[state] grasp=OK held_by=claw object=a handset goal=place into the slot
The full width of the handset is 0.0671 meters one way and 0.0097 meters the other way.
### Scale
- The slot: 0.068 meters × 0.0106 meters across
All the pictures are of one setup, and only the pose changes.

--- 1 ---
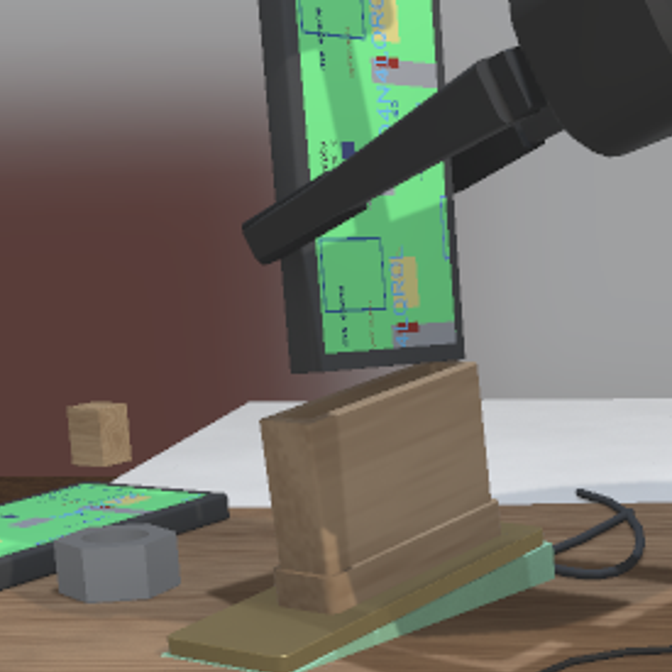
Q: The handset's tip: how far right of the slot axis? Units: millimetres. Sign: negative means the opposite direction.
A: 3.4

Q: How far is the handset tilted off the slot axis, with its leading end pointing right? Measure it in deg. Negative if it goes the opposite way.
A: -2

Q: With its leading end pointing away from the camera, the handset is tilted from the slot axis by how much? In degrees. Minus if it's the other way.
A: -10

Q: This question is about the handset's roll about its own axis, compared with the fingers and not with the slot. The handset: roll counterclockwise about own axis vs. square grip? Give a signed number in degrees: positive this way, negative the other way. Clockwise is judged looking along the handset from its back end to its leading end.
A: 1

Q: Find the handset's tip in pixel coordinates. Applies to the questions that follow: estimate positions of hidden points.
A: (381, 366)

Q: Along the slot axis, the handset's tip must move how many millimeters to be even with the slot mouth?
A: 5.9 mm

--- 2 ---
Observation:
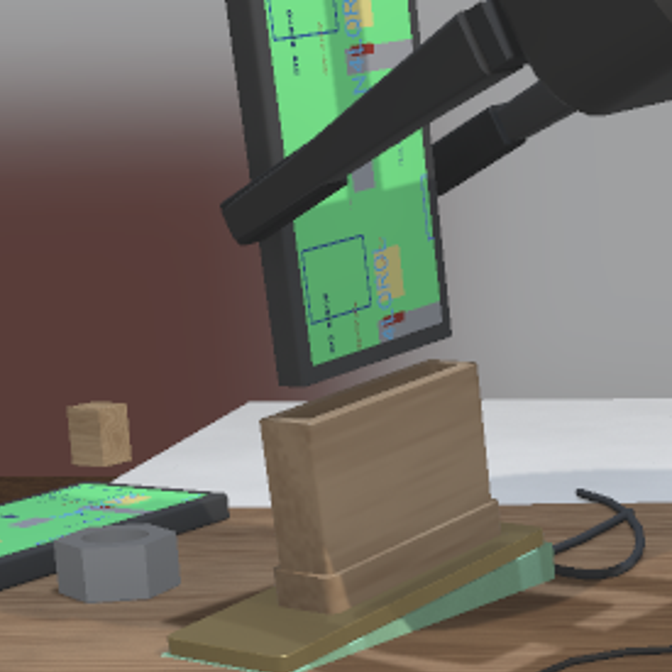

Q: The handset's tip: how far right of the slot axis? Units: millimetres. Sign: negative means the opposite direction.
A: 0.0

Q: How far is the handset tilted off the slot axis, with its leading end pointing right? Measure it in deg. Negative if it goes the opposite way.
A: 0

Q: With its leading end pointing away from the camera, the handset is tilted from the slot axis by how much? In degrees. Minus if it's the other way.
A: 0

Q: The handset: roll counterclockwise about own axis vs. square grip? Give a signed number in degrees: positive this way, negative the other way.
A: 0

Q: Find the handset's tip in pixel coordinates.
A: (368, 359)

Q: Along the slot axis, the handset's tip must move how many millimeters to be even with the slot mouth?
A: 8.7 mm

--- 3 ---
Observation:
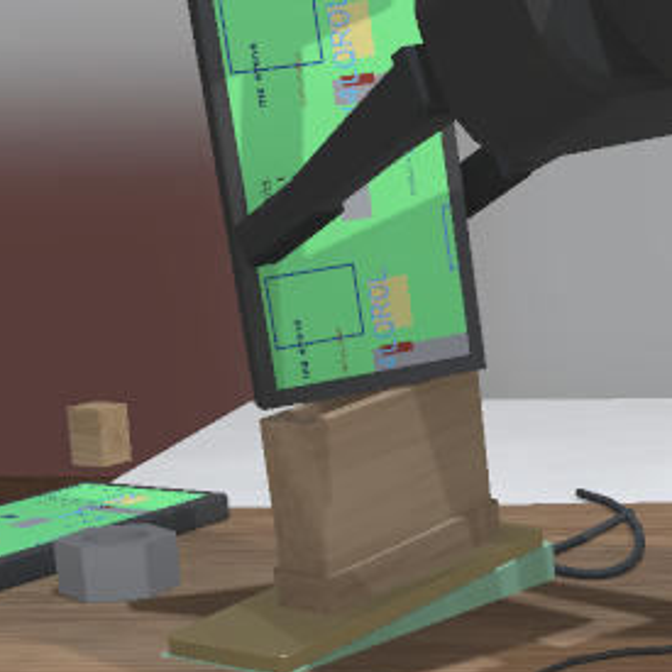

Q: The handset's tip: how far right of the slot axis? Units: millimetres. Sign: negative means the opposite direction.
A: 0.2

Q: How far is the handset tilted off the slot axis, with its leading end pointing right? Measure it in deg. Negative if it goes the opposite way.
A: 2

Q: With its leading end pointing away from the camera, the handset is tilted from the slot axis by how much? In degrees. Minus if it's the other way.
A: -2

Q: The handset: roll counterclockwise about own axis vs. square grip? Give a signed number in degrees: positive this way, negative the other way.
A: -20

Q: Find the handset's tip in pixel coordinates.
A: (372, 386)

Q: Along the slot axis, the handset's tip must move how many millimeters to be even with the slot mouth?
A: 0.9 mm

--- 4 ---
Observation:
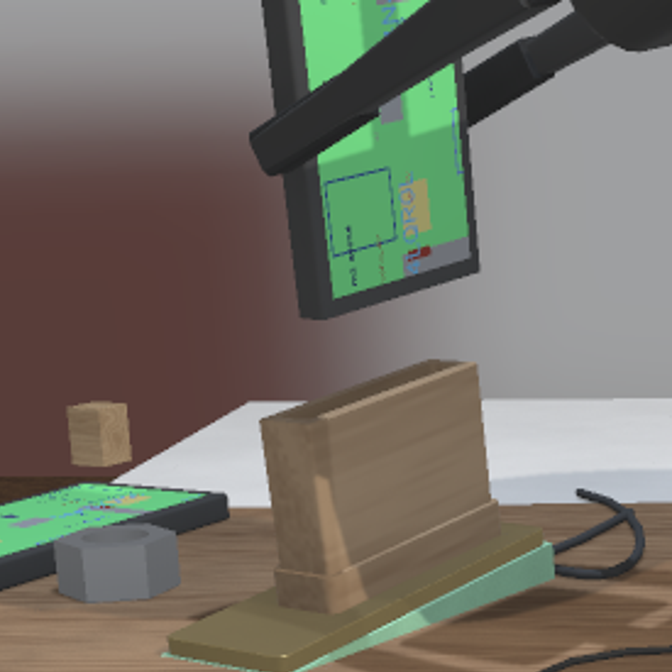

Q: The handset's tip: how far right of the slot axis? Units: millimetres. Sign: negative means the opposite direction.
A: 9.1

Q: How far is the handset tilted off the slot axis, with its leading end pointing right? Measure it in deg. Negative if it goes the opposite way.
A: -1

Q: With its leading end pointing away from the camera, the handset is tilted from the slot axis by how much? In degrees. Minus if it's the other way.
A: 2

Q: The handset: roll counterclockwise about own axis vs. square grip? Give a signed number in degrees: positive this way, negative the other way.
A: -3

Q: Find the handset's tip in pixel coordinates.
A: (393, 293)

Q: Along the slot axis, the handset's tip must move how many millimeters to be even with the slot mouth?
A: 26.1 mm

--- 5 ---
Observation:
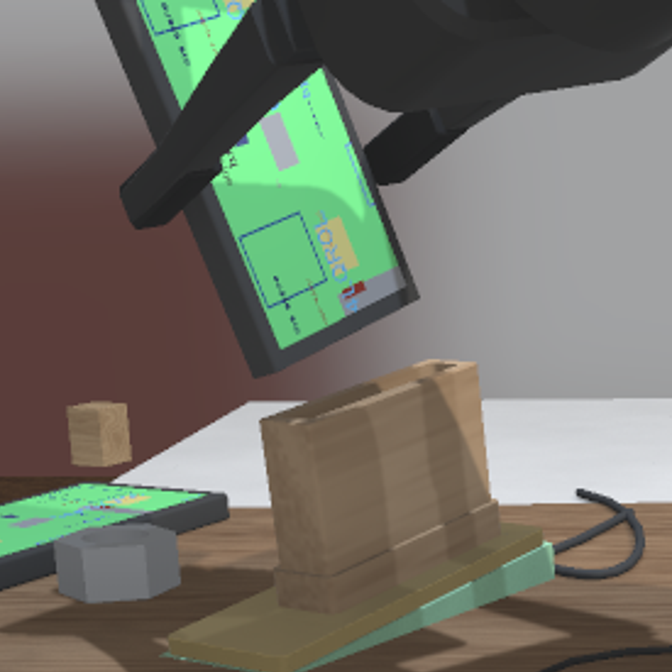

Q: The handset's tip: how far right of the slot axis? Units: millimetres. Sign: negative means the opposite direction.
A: -7.1

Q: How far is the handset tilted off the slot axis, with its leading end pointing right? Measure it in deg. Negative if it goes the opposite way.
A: 15

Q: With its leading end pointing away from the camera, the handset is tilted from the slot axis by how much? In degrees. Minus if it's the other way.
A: -5

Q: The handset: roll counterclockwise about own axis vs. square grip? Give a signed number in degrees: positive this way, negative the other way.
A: 15

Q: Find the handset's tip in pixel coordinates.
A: (340, 337)

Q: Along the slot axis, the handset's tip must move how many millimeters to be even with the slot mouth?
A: 17.4 mm

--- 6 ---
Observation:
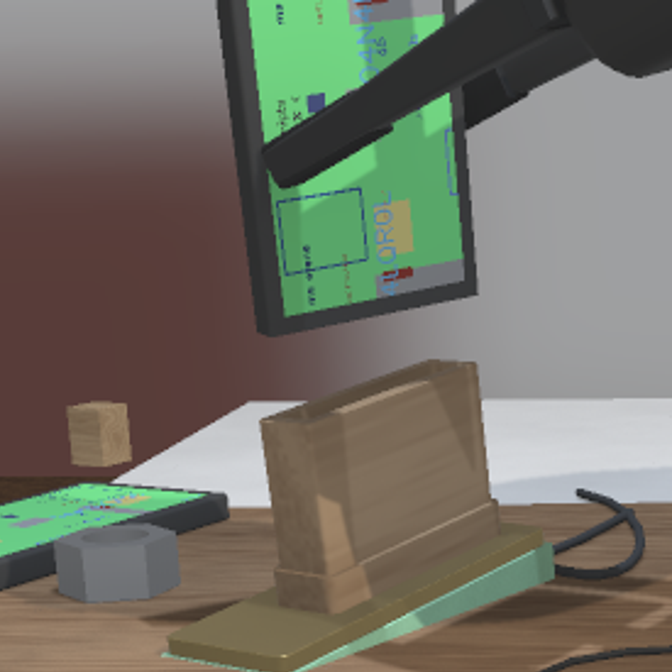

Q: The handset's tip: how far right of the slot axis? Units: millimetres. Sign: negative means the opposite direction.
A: 2.0

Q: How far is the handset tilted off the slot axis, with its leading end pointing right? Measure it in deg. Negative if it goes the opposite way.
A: -1

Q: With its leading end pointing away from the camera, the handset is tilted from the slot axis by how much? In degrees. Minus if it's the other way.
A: 3

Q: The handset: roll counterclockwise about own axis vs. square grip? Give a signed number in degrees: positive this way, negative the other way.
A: -23

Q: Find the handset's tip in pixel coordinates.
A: (370, 312)

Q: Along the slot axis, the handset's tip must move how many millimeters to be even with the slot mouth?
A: 22.2 mm

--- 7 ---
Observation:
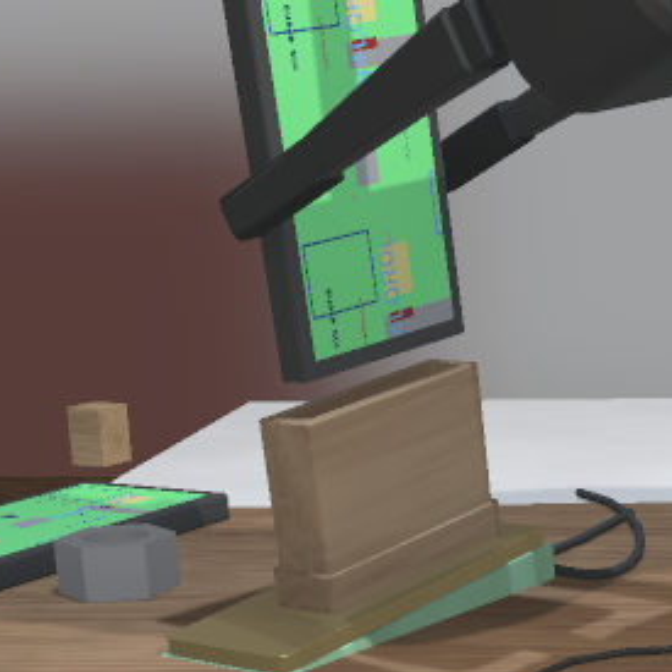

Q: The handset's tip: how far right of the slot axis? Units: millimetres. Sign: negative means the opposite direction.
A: 2.5

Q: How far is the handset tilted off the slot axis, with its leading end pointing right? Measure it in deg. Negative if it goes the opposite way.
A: 1

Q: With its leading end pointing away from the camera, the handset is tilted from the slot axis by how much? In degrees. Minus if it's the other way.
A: -1

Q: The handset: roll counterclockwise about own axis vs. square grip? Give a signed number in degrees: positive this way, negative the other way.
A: 0

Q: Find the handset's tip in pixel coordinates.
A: (377, 356)

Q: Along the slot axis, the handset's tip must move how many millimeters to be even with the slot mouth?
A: 10.0 mm

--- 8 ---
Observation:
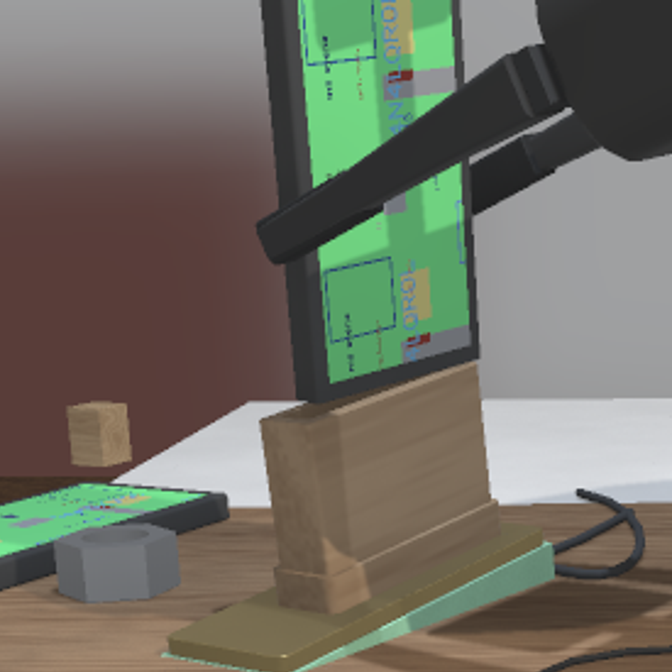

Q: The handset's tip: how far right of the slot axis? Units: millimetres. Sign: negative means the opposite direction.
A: 5.9

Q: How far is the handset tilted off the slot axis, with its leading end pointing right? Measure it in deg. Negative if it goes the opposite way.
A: -3

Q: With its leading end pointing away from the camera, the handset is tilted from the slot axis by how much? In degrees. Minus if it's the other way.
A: 1

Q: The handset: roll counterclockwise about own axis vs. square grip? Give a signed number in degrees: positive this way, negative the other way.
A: -6

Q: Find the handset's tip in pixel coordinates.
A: (391, 378)

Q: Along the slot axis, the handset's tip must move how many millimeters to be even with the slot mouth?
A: 1.1 mm
